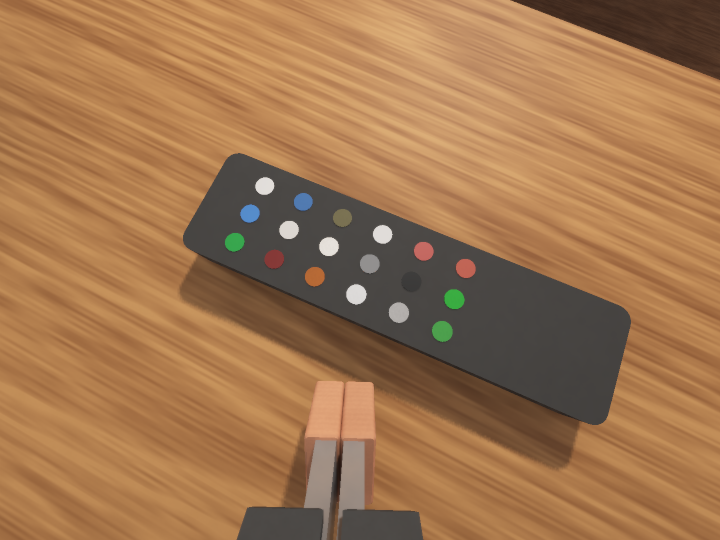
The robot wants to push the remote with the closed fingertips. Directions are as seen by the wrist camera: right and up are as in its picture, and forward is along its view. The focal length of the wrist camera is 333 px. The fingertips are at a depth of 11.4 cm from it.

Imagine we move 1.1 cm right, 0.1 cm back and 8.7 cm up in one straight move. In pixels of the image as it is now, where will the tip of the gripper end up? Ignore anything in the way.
(377, 157)

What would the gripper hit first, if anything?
The remote

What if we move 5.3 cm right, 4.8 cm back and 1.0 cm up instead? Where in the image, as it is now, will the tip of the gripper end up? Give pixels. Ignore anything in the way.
(596, 464)

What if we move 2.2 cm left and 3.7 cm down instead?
(280, 518)

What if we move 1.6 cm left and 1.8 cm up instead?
(297, 358)

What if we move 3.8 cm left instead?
(234, 411)

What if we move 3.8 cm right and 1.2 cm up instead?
(455, 376)
